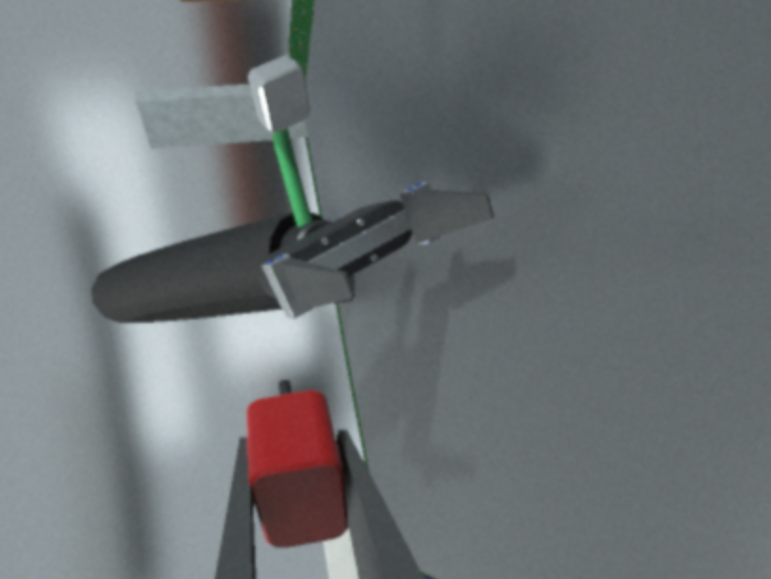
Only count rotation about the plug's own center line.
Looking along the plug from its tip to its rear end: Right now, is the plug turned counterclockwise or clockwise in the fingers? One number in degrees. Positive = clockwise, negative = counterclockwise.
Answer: 7

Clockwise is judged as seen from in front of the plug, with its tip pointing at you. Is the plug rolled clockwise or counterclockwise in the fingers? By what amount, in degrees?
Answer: 7° clockwise

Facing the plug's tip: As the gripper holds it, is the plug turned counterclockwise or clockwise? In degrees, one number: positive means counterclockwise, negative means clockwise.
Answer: -7
